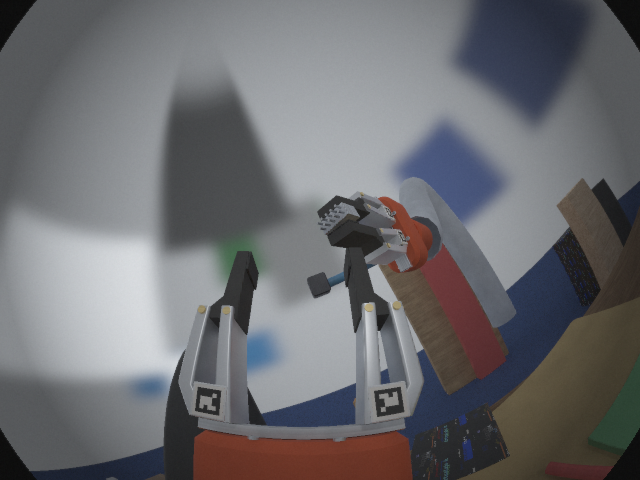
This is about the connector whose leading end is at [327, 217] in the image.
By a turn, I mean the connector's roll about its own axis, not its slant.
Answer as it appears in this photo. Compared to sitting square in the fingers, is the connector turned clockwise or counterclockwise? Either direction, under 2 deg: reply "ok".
Counterclockwise
